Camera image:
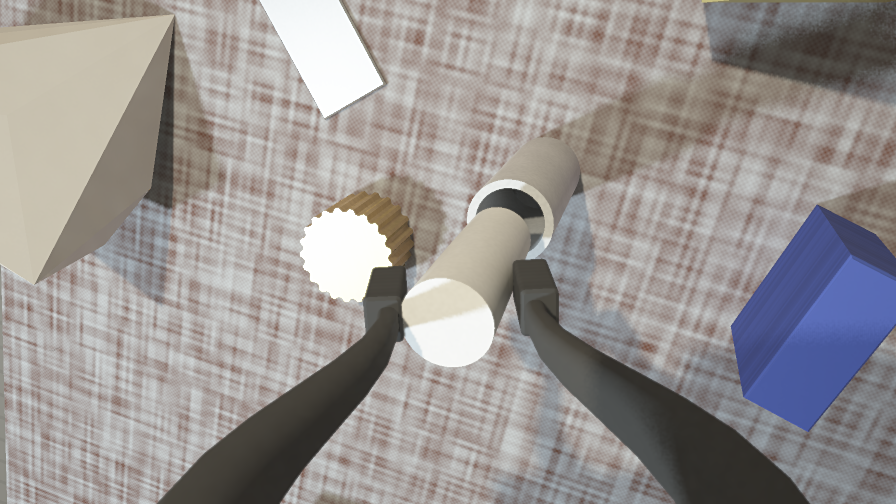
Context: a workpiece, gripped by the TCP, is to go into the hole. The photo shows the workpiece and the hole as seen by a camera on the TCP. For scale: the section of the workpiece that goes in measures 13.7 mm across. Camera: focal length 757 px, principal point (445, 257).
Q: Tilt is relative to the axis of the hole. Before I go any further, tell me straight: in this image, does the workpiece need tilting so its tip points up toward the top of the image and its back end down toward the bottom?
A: No
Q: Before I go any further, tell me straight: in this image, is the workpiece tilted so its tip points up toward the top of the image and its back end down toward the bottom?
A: Yes
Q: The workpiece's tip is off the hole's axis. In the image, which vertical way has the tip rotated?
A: Up
